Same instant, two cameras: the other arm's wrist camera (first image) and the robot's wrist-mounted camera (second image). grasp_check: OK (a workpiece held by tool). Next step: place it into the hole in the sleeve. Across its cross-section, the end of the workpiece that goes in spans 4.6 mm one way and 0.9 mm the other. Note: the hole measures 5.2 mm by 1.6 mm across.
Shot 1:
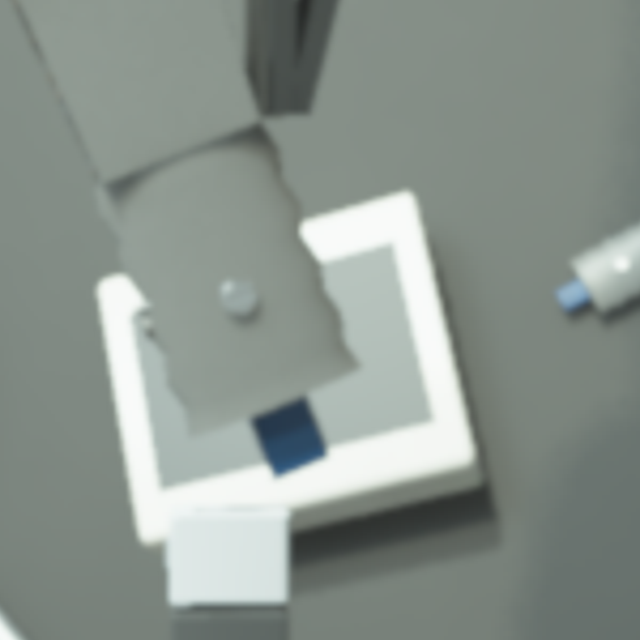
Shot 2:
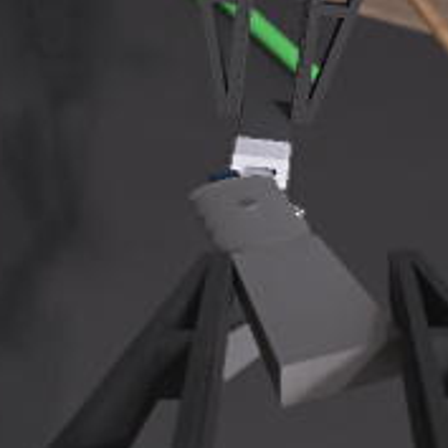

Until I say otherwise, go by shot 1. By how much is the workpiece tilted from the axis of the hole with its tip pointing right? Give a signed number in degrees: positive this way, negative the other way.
21
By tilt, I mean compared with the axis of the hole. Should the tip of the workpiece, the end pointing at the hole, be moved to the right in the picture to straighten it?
No
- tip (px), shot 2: (222, 174)
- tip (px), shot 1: (302, 469)
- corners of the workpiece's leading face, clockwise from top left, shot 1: (272, 480), (329, 456), (332, 458), (274, 482)
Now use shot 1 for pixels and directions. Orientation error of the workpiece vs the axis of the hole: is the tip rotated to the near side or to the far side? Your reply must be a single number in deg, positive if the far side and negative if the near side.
1
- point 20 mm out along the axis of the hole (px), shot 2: (252, 240)
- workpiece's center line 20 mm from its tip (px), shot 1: (198, 204)
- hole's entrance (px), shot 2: (259, 171)
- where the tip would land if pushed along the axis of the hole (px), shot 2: (224, 165)
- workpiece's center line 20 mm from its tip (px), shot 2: (266, 245)
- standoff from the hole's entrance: 0.0030 m
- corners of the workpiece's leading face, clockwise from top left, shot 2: (208, 174), (237, 168), (237, 174), (208, 179)
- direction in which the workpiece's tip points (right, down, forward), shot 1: [0.37, 0.91, 0.18]
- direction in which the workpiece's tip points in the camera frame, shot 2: [-0.31, -0.43, 0.85]
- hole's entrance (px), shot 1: (228, 510)
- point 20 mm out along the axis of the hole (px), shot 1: (224, 227)
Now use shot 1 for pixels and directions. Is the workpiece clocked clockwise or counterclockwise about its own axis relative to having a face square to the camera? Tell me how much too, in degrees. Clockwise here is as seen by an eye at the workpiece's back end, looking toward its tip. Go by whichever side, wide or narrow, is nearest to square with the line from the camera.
Unclear from this view: somewhere between 2° counterclockwise and 34° counterclockwise. I'd look again from closer, or from another side.
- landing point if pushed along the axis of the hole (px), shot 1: (302, 510)
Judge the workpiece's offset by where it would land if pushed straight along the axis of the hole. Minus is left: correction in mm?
-5.3 mm
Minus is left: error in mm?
5.3 mm
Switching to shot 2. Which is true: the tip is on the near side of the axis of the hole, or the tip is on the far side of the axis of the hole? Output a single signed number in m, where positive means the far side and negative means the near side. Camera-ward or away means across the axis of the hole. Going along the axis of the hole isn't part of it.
-0.0002
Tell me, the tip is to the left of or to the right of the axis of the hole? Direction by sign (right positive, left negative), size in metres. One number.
-0.0053
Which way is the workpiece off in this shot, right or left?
It's off to the left.
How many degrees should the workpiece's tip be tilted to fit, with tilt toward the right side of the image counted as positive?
21°
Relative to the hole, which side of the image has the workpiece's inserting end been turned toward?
Left
